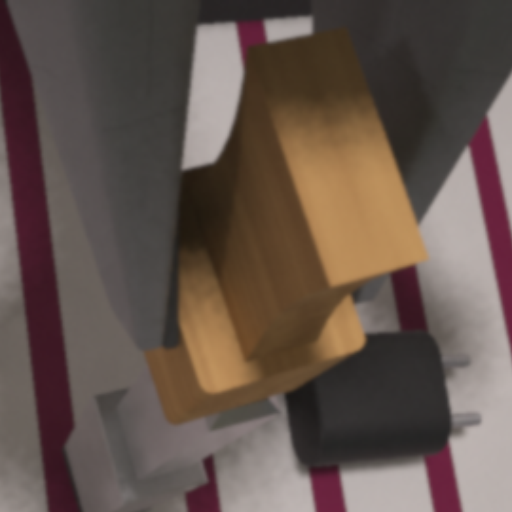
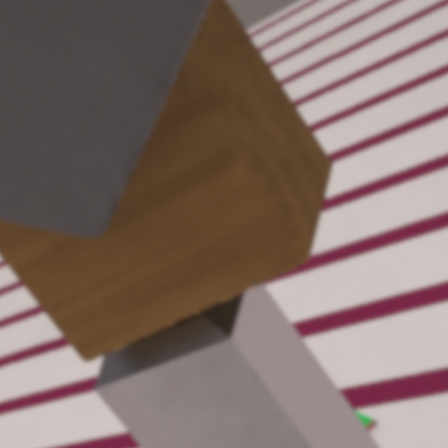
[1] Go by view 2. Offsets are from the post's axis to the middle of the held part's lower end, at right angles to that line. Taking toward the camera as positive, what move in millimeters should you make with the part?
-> -0.9 mm
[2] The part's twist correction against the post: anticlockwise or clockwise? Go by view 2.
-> The twist correction is clockwise.
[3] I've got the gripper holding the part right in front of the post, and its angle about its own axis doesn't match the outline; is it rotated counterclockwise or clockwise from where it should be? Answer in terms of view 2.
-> It's rotated 2° counterclockwise from where it should be.
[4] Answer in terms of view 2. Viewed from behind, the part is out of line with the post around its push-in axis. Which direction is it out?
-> Counterclockwise
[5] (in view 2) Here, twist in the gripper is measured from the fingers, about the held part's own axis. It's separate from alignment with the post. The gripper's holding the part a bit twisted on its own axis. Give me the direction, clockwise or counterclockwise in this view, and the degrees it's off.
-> Counterclockwise, 2°
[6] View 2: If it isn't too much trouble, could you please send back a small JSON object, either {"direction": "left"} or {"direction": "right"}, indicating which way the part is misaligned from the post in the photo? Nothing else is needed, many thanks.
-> {"direction": "right"}
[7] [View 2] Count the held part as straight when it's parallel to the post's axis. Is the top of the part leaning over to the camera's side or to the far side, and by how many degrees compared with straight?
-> To the far side, 4 degrees.
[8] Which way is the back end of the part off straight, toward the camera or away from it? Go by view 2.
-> Away from the camera, by 4°.
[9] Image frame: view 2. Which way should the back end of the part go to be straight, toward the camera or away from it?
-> Toward the camera, by 4°.
